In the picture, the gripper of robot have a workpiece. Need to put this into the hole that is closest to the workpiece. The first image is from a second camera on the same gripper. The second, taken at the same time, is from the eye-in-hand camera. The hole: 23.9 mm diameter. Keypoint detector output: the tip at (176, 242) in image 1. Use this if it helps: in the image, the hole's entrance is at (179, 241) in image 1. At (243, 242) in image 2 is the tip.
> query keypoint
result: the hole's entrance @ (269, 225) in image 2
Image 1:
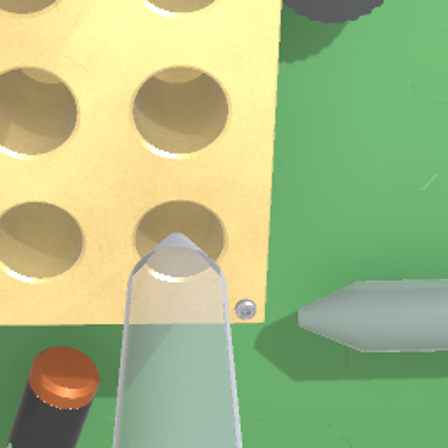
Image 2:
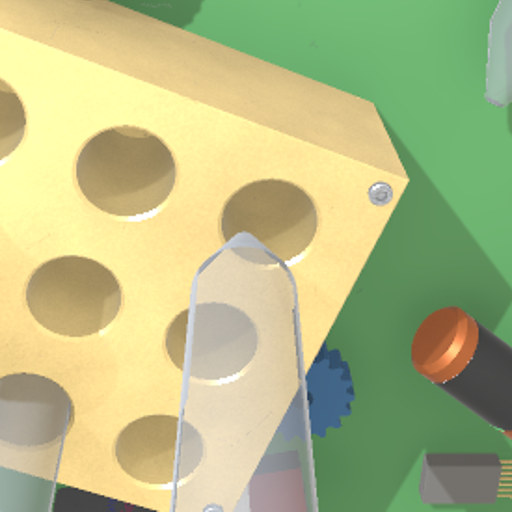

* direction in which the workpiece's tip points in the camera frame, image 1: [0.00, -0.34, 0.94]
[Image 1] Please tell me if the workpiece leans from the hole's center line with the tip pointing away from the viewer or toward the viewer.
away
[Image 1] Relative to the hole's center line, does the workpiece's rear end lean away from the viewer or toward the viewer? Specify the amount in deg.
toward, 2 degrees
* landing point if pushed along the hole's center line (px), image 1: (175, 219)
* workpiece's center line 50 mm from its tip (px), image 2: (243, 386)
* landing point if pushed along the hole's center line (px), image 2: (241, 219)
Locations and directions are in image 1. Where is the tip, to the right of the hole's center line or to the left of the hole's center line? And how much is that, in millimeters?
left, 0.8 mm
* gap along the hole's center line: 10.8 mm
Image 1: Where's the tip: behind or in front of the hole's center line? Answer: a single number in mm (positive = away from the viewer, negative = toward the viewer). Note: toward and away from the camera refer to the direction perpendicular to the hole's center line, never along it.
-7.0
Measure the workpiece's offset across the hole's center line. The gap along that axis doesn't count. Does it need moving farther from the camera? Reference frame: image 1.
Yes.
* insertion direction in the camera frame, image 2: [-0.05, -0.34, 0.94]
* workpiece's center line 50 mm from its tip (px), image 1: (177, 377)
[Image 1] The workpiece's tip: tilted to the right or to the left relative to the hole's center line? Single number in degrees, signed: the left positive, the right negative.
-1
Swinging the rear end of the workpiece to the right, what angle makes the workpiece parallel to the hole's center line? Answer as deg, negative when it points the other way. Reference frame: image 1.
1
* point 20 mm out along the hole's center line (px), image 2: (276, 269)
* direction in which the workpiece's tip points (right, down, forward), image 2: [0.00, -0.34, 0.94]
